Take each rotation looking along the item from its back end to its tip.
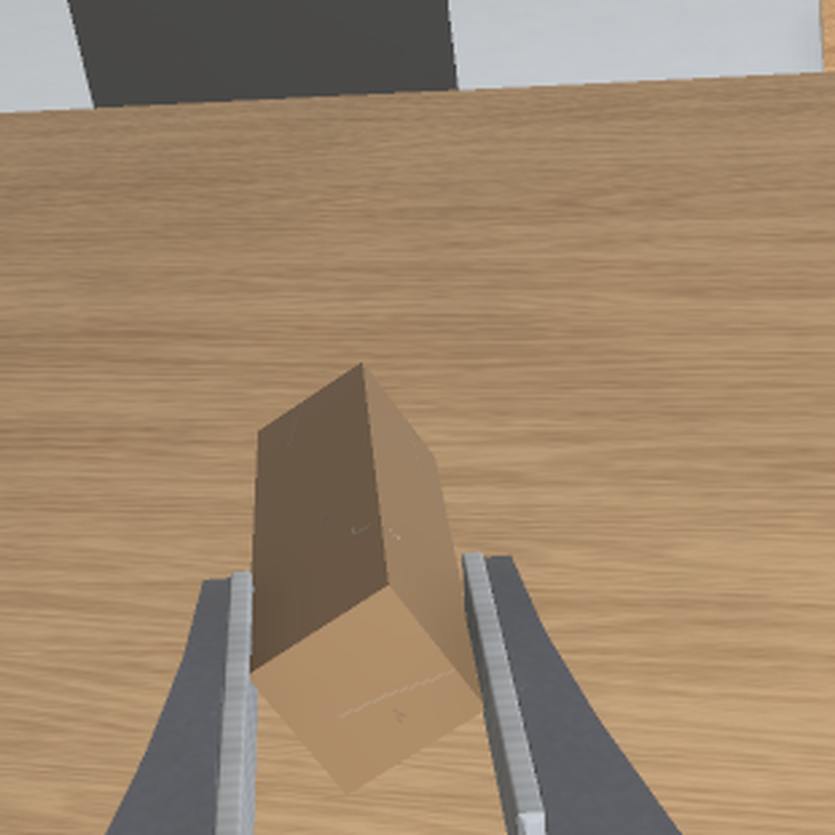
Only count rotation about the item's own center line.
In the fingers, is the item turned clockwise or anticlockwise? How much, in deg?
Anticlockwise, 31 degrees
